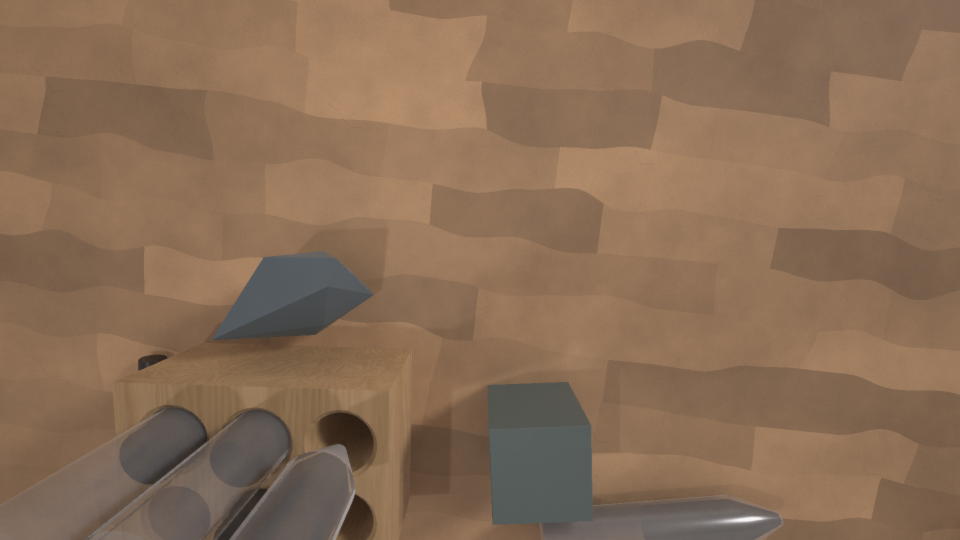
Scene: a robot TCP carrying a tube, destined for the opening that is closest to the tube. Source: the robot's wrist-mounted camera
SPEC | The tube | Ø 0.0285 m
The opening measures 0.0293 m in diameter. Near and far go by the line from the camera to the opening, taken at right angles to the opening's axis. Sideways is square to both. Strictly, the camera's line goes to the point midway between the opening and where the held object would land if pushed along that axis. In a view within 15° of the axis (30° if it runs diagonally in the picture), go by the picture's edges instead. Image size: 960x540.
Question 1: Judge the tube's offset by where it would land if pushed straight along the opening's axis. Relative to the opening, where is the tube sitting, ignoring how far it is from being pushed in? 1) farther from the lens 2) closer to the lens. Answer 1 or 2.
2

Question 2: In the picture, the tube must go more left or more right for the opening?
More left

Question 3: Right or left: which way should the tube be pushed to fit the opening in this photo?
It should be pushed to the left.

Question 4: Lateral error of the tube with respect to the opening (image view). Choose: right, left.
Right
